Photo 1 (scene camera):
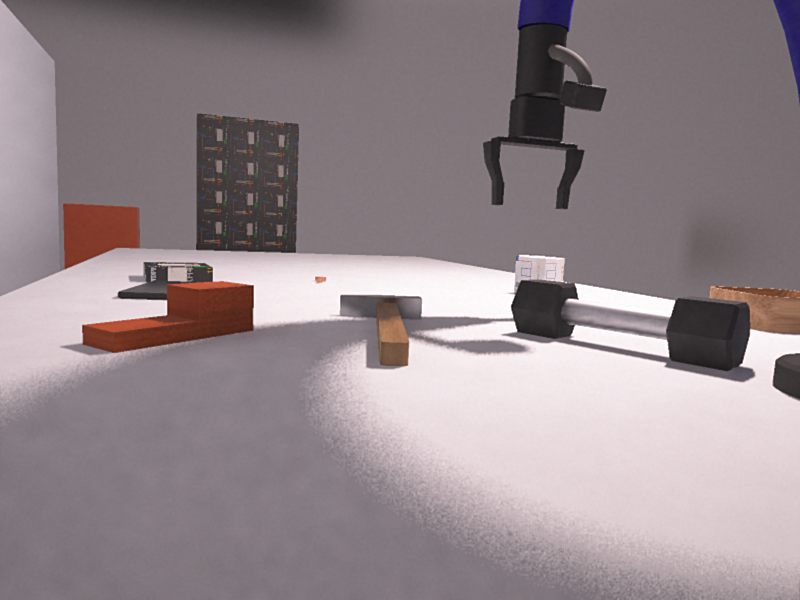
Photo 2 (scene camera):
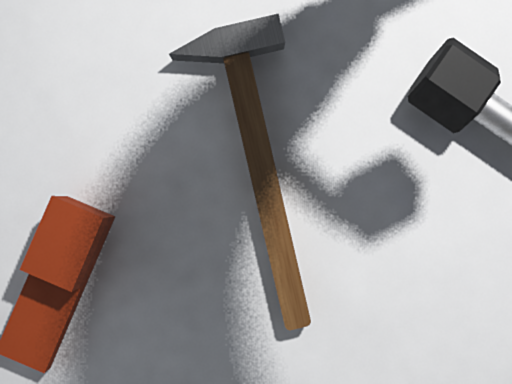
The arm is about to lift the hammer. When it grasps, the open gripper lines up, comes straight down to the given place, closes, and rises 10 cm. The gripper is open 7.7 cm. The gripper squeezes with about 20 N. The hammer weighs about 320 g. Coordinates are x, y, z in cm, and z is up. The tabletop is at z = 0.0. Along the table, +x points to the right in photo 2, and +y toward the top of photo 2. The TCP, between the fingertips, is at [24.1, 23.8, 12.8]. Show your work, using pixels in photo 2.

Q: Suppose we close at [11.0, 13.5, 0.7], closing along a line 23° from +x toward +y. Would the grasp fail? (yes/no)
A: Open fingertips: [209, 74] and [301, 36]
Their height above the table: 0.7 cm
Way in: clear.
The fingers overlap it by 1.6 cm from their tips.
Width at the pads: 5.1 cm
Once gripped, the pads press on it about 10° from head-on.
Weight: about 320 g
Center of mass: [241, 62], 1.1 cm horizontally from the middle of where it's gripped
The pads can hold that.
Answer: no
